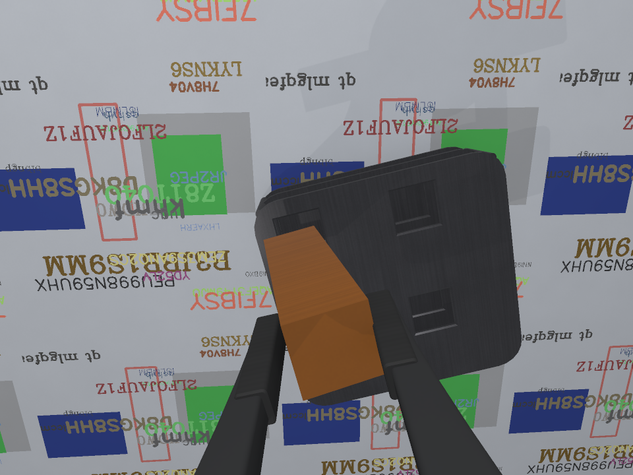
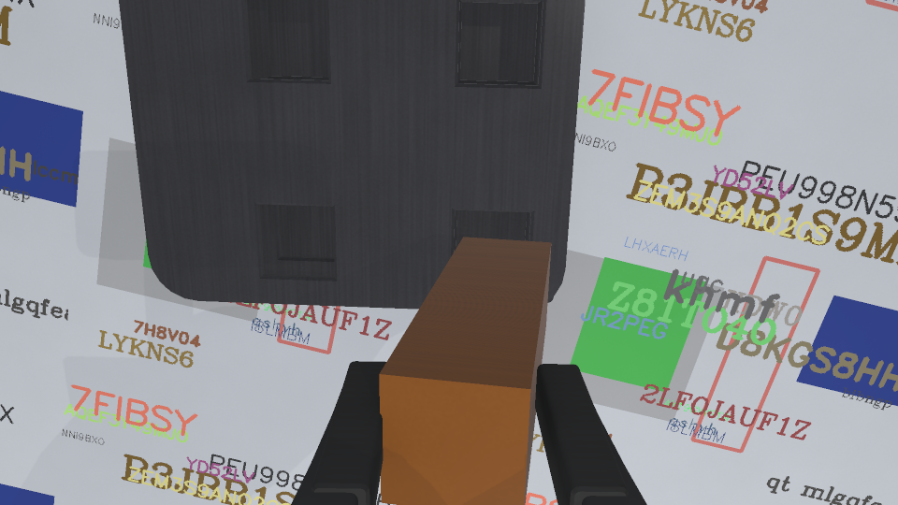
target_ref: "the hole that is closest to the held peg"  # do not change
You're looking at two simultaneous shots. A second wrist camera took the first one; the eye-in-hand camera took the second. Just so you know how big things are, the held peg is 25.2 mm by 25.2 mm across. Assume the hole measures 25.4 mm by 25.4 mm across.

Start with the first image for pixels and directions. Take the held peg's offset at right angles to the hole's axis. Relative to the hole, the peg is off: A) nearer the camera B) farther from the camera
B
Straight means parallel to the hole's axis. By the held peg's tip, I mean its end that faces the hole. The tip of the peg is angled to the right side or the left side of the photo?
It is angled to the left side.
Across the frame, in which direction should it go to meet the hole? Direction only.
right
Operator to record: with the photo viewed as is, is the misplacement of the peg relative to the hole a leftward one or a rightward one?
Leftward
